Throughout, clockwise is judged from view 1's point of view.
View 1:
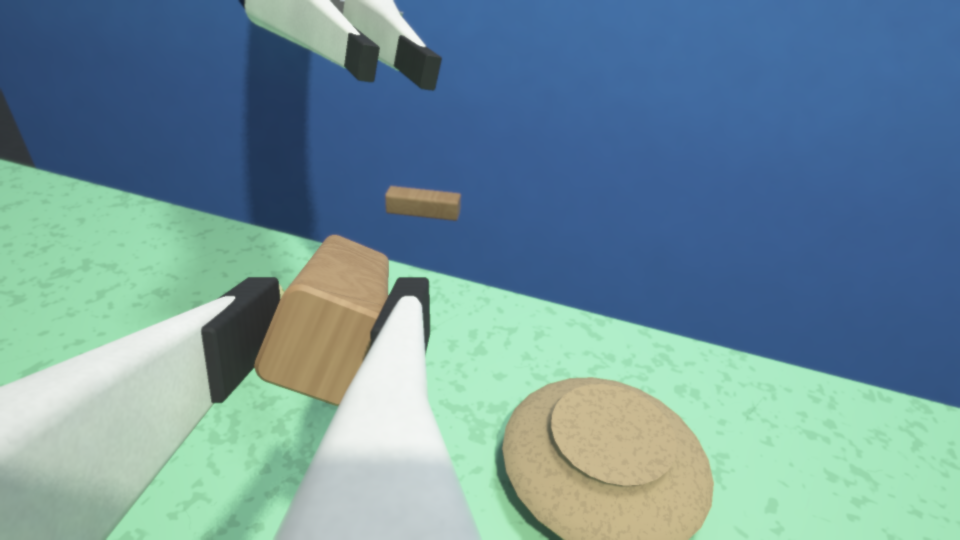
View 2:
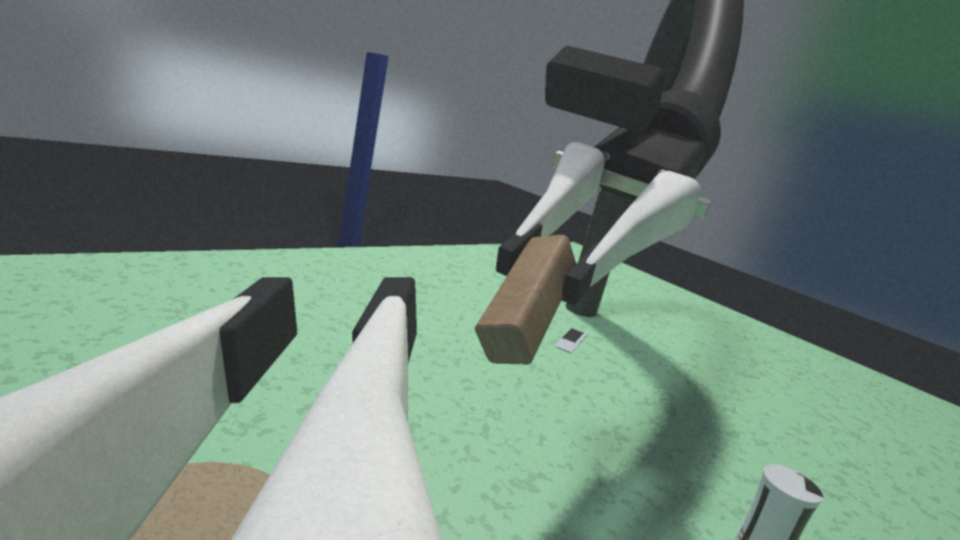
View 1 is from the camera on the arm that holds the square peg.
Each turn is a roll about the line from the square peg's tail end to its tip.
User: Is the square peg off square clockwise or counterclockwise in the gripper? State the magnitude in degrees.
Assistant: 25° clockwise
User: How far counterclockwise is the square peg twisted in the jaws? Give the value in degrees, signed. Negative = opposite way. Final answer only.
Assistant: -25
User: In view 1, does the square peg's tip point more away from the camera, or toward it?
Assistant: Away
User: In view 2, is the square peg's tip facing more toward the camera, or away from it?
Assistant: Toward
